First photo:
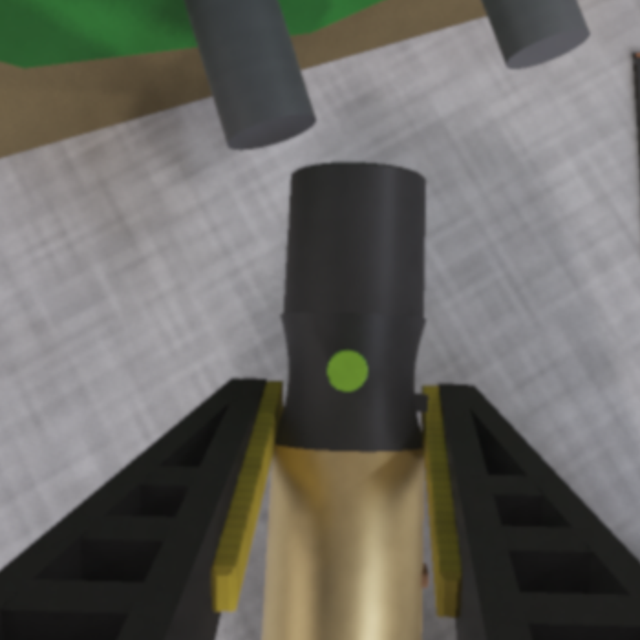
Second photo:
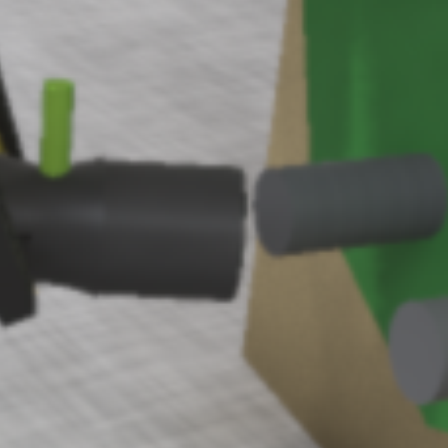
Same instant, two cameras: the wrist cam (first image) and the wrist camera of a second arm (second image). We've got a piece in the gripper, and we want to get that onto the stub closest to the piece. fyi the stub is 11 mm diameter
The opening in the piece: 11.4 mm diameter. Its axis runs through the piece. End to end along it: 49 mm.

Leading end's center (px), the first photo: (358,176)
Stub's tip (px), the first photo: (272,132)
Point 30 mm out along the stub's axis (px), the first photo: (349,381)
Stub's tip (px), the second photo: (271,212)
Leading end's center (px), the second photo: (237,235)
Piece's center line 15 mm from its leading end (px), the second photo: (109,228)
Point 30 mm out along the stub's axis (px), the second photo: (40,237)
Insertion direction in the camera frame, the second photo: [0.93, -0.16, 0.33]
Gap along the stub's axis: 9 mm
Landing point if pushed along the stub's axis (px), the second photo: (302,227)
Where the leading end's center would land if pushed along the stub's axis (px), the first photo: (336,109)
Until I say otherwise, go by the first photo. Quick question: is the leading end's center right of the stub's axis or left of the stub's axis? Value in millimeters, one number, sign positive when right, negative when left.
8
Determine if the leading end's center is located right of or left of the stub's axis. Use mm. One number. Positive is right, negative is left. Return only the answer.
8
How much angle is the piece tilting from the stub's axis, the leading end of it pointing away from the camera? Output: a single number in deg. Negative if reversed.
1
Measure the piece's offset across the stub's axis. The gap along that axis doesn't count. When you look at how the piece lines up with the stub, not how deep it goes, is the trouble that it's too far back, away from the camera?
No
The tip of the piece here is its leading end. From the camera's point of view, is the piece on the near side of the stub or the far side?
The near side.
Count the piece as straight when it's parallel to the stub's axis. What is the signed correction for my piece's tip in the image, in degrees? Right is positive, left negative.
-20°
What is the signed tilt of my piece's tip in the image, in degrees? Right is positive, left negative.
20°
